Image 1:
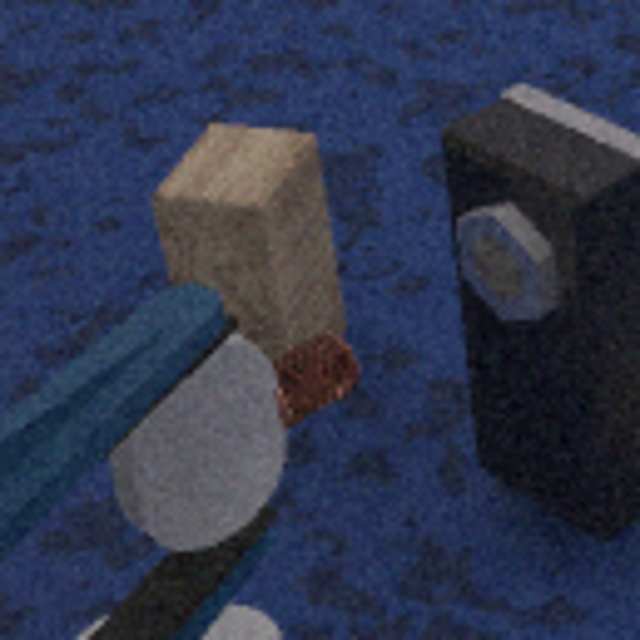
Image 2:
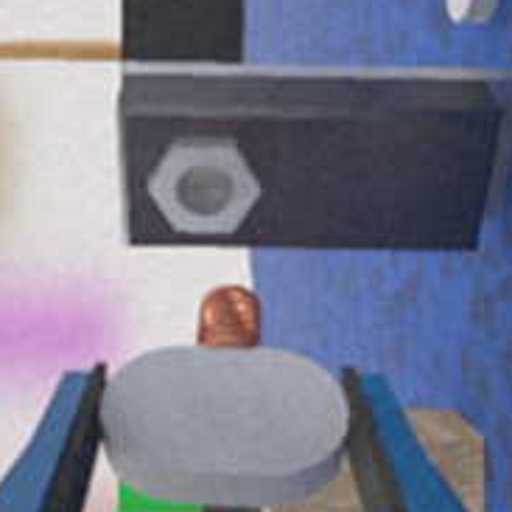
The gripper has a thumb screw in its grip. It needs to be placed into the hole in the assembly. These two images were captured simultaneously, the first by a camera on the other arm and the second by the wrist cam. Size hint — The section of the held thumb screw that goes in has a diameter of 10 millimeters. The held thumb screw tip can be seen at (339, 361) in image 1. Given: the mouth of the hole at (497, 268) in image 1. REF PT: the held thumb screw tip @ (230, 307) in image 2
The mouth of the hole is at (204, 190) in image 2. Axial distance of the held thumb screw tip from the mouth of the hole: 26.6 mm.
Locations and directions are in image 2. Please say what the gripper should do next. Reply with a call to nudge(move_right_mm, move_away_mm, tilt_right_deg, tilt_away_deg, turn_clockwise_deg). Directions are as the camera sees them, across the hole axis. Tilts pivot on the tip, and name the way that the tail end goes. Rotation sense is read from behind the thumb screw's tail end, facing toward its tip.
nudge(-4.5, -5.2, 3, 0, 0)

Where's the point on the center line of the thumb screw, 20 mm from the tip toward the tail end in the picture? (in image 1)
(222, 425)

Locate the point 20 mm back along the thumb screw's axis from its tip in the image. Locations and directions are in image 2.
(225, 399)

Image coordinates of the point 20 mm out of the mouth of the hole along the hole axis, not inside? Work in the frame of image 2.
(202, 255)

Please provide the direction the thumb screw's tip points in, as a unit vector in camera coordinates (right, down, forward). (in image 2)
[0.05, -0.48, 0.88]

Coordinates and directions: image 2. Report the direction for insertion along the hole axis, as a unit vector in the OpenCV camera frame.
[0.00, -0.48, 0.88]

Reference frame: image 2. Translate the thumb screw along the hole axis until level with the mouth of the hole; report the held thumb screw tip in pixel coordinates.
(229, 215)

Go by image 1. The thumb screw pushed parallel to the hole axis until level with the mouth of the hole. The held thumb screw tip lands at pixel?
(477, 280)

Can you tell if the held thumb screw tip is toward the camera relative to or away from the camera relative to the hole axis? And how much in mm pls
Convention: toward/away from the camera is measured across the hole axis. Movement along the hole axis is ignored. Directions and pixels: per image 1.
6.9 mm away

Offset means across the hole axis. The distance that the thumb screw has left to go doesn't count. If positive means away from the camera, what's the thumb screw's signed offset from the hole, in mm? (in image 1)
+6.9 mm

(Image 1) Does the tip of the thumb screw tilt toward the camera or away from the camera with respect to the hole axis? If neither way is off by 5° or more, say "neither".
neither

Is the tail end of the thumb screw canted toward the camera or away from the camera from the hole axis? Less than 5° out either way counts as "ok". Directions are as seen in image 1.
ok
